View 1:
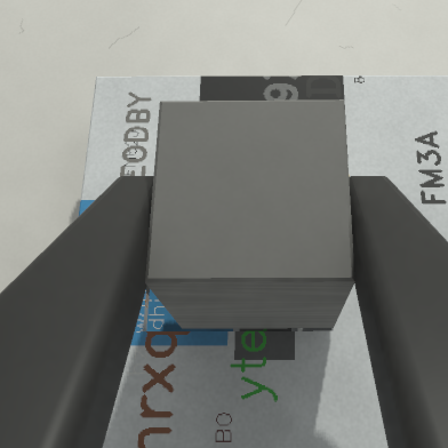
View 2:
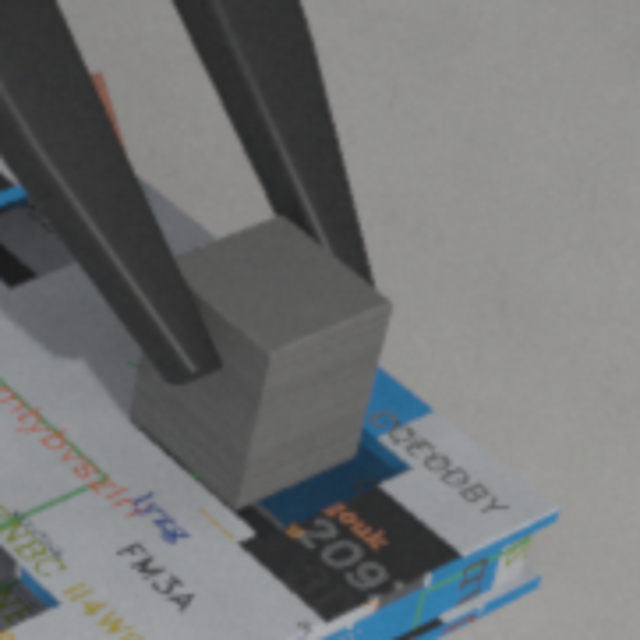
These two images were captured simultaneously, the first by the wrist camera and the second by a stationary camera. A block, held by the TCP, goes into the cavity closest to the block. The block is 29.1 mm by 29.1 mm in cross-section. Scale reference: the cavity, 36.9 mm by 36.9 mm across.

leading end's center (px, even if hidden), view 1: (258, 255)
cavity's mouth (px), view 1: (239, 239)
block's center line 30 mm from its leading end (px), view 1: (252, 201)
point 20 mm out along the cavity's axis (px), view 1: (234, 206)
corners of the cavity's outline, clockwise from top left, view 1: (156, 158), (325, 157), (333, 331), (143, 331)
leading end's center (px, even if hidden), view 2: (240, 437)
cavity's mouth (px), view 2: (269, 444)
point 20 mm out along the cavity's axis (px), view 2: (286, 360)
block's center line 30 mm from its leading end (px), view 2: (269, 311)
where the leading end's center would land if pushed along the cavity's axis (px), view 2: (240, 439)
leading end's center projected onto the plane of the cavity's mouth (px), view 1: (258, 256)

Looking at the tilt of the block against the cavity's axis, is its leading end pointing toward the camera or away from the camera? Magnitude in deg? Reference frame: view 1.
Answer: toward, 1.1°

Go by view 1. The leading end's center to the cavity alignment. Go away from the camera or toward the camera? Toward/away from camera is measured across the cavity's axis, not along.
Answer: away

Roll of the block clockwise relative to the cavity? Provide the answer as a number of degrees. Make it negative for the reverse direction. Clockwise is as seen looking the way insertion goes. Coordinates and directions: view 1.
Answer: 0.0

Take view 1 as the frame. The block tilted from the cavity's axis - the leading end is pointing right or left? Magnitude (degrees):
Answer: right, 0.5°
